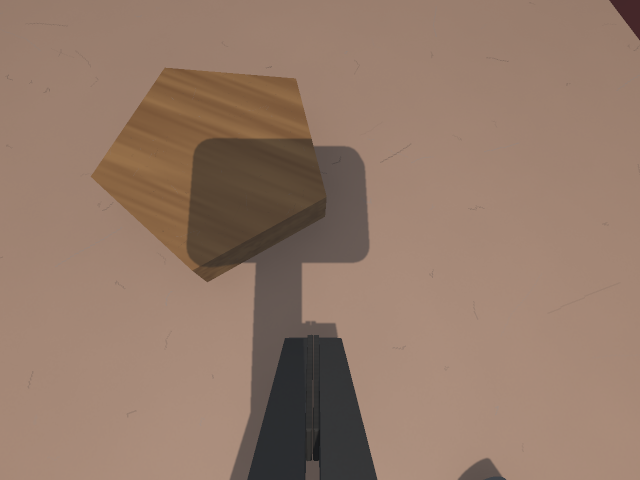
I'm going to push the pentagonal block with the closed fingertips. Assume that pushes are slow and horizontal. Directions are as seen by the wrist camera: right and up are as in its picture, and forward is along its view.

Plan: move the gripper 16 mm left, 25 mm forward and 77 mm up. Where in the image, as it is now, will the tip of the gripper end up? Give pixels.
(271, 128)

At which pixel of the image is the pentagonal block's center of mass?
(220, 165)

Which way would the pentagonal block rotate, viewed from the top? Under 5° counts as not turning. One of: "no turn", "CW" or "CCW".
CCW
